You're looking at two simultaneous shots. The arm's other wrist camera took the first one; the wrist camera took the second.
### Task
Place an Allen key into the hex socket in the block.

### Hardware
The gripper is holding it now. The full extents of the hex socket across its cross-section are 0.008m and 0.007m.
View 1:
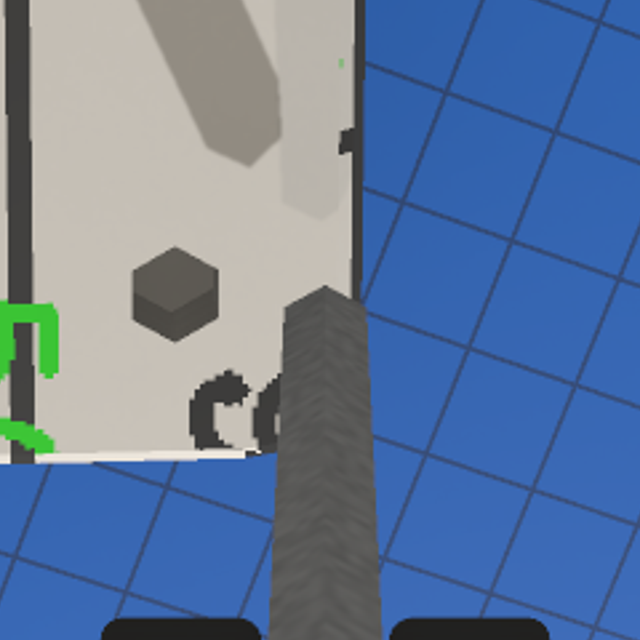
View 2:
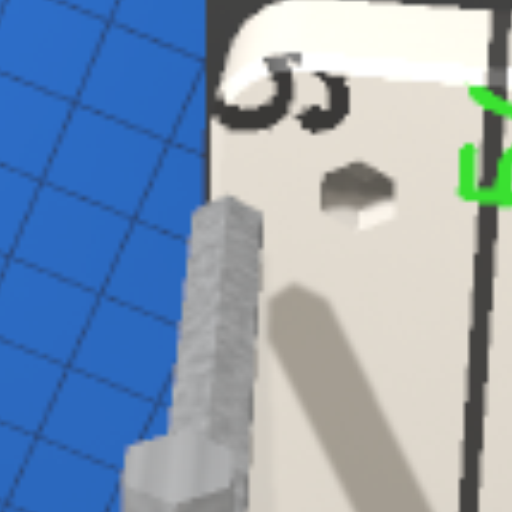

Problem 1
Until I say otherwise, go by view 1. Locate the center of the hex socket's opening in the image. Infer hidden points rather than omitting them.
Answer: (175, 294)
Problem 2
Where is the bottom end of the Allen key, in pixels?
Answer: (325, 327)
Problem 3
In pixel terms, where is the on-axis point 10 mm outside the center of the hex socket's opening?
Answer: (180, 331)
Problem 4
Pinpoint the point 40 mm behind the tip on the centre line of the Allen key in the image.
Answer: (325, 567)
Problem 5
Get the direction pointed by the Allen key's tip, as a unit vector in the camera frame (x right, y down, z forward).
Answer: [0.00, -0.25, 0.97]
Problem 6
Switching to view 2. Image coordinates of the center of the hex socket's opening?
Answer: (358, 196)
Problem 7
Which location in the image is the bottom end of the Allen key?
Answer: (227, 227)
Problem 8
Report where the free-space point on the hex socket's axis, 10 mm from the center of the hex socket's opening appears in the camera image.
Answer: (347, 257)
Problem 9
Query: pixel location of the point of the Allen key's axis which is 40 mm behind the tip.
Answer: (205, 492)
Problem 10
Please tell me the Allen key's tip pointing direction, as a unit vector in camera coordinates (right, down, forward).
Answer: [0.03, -0.32, 0.95]
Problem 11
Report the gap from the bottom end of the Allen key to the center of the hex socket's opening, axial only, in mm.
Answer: 7.9 mm
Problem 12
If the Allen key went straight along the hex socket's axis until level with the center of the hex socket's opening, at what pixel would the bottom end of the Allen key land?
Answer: (239, 180)
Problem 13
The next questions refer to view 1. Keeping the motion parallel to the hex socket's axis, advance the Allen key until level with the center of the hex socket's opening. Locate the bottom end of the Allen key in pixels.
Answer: (315, 299)
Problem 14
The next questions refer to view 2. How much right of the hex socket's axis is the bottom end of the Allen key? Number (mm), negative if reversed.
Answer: -11.2
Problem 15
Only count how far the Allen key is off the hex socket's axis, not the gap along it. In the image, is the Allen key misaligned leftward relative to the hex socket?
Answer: Yes
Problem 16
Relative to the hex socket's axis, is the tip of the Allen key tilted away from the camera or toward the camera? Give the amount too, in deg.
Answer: away, 5°
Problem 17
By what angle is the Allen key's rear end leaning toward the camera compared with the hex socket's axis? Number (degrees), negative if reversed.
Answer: 5
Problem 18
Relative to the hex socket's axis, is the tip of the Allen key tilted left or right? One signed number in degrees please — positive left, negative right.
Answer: 5
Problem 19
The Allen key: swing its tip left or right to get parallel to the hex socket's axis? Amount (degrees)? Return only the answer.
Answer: right, 5°
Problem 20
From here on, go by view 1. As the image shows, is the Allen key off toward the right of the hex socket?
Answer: Yes
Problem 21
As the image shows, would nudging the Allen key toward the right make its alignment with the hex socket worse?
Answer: Yes
